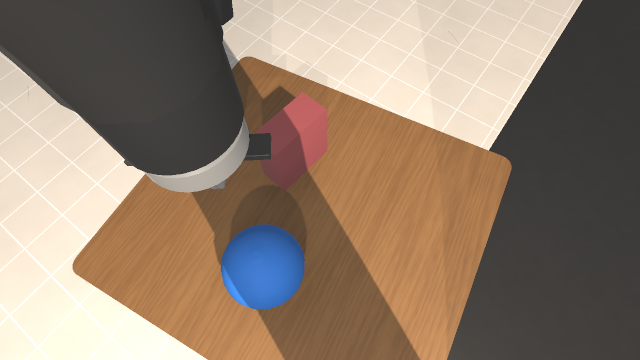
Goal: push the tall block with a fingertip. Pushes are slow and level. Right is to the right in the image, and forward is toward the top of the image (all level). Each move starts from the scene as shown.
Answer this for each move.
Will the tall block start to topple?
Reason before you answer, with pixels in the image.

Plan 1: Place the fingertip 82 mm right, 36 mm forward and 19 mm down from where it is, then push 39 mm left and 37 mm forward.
Center of mass: (293, 144)
Path: (323, 152) to (280, 118)
The push is 68 mm up, and the edge of the base is 15 mm past the center of mass.
Tipping takes table friction over about 0.2, and most tables have more.
Answer: Yes

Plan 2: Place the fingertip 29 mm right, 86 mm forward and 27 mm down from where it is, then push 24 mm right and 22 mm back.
Center of mass: (293, 144)
Path: (267, 112) to (291, 131)
The push is 60 mm up, and the edge of the base is 15 mm past the center of mass.
Tipping takes table friction over about 0.2, and most tables have more.
Answer: Yes
